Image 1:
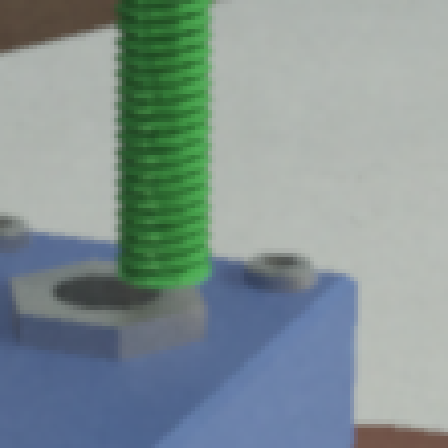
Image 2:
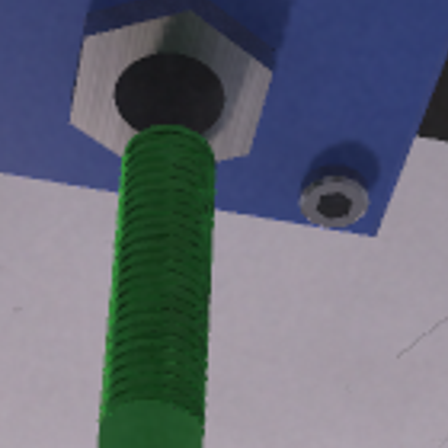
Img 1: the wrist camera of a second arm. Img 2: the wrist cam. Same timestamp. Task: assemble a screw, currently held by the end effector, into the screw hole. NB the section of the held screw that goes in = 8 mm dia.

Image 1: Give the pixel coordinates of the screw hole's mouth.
[106, 292]
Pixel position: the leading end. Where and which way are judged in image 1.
[163, 273]
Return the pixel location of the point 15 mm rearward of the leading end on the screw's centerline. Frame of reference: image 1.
[163, 95]
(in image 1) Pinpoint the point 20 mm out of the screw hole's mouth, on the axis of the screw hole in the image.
[105, 52]
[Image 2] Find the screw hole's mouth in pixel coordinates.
[169, 97]
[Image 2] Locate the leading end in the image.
[169, 158]
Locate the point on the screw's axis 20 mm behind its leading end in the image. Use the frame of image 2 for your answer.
[157, 337]
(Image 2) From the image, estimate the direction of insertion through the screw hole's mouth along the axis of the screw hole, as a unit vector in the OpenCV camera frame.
[0.00, -0.83, 0.56]
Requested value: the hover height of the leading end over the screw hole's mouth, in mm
1.9
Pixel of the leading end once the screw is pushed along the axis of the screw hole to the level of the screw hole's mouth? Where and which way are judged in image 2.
[170, 143]
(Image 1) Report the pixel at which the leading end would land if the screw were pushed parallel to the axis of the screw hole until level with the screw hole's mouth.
[163, 296]
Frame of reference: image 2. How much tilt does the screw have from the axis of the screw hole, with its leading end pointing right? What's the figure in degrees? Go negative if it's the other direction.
1
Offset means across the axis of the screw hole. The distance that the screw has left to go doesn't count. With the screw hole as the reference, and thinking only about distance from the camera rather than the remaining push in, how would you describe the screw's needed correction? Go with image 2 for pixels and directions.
Closer to the camera
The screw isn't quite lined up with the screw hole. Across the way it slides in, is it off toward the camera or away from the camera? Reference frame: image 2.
away
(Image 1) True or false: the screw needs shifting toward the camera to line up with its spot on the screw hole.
False
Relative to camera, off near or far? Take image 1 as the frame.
Near
